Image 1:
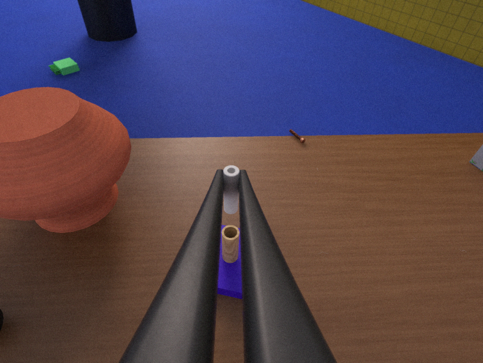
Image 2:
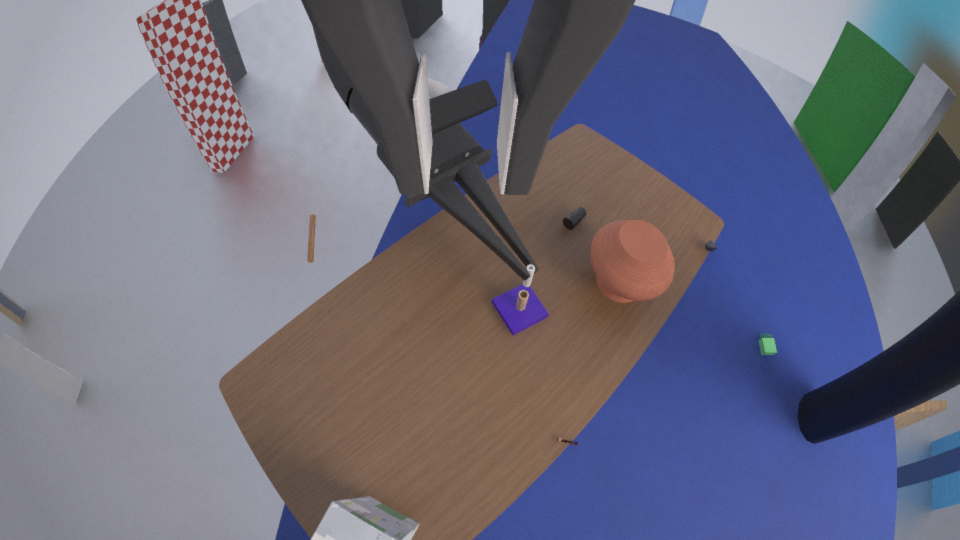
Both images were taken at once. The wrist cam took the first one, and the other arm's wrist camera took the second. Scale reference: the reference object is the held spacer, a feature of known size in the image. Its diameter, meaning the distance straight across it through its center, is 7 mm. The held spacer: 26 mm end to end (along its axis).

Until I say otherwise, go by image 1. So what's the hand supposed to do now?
It's lined up and straight, so slide it straight in.
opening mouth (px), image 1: (230, 232)
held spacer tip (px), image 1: (230, 208)
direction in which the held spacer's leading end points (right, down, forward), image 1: [-0.03, 0.69, 0.73]
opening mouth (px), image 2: (523, 294)
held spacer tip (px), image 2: (526, 283)
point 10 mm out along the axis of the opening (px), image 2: (525, 289)
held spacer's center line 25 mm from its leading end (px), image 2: (530, 268)
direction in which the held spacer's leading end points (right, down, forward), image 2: [-0.02, 0.53, 0.85]
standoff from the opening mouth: 21 mm
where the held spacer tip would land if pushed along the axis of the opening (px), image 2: (523, 294)
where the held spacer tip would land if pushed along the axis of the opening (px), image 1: (230, 232)
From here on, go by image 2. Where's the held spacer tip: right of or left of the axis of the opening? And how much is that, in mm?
0 mm
